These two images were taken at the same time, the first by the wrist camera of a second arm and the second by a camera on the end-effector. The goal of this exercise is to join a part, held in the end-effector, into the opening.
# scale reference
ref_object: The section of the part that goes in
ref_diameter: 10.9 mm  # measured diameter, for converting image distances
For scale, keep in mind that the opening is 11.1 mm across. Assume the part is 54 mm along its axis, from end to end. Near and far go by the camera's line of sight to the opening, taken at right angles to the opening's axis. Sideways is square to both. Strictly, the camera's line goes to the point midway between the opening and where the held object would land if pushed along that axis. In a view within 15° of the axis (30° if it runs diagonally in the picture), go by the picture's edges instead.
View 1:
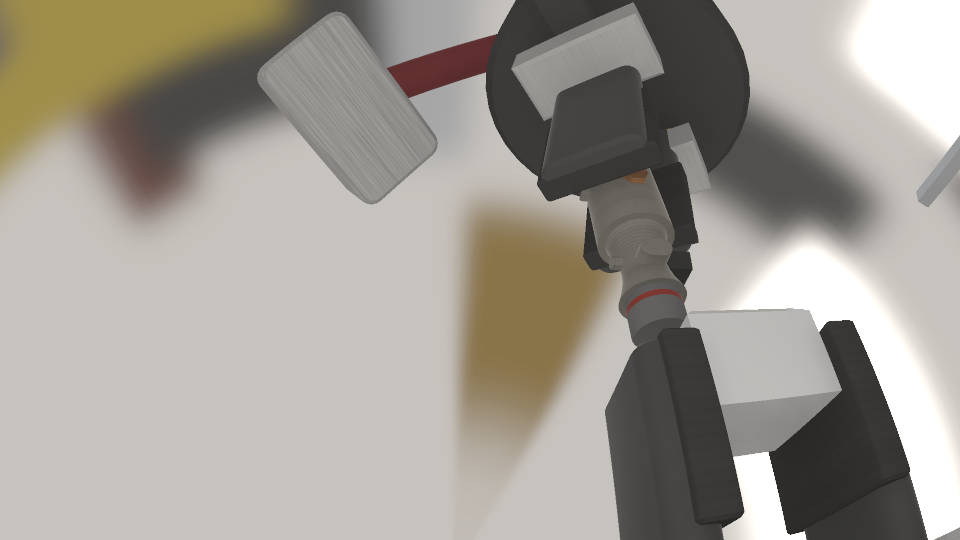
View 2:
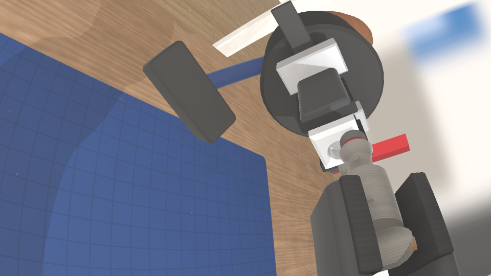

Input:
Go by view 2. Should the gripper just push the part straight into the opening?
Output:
No. Shift the part 6.3 mm left and 9.5 mm to the far side. Then push it straight in.
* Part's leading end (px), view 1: [661, 335]
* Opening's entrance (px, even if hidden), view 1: [730, 340]
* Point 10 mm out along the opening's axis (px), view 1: [714, 293]
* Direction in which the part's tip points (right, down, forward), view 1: [0.00, 0.75, -0.66]
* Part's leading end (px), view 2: [352, 140]
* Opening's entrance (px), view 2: [340, 150]
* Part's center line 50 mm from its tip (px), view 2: [381, 254]
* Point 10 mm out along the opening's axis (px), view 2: [343, 166]
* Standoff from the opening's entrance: 6.5 mm
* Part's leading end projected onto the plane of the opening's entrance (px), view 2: [349, 130]
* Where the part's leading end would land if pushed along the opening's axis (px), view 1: [669, 366]
